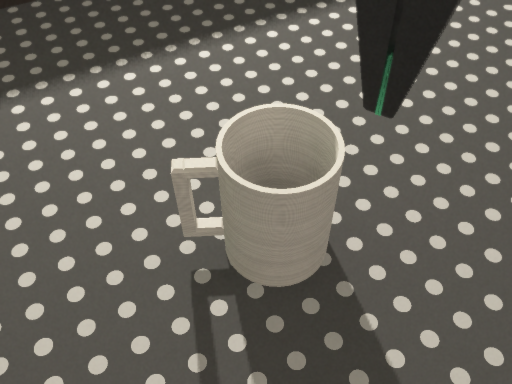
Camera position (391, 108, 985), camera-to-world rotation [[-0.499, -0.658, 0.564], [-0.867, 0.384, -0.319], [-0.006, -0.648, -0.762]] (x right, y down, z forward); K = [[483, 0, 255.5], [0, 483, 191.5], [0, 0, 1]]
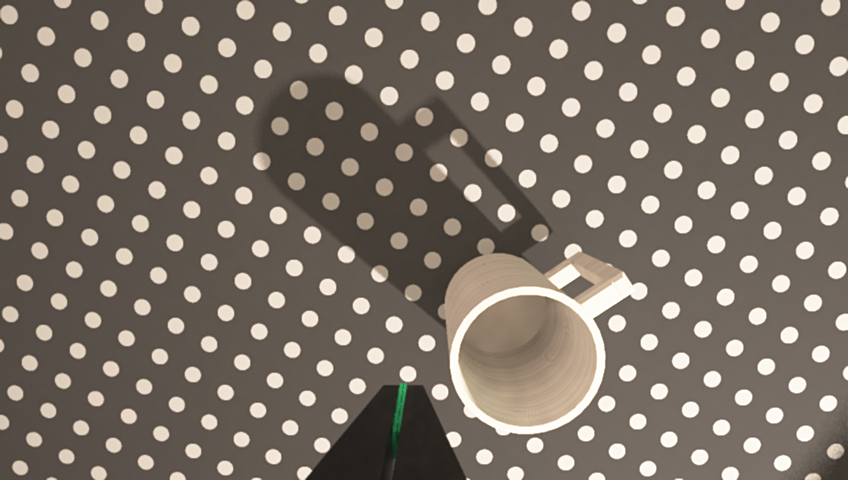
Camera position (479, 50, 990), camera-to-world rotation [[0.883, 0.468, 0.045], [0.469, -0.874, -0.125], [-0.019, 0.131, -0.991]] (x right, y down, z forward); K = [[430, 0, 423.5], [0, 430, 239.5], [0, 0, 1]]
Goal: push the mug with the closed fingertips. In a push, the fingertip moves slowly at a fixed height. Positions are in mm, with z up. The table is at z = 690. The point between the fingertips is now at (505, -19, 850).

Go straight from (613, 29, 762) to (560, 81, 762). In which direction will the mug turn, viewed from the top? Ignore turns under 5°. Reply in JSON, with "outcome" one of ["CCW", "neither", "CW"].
{"outcome": "CCW"}
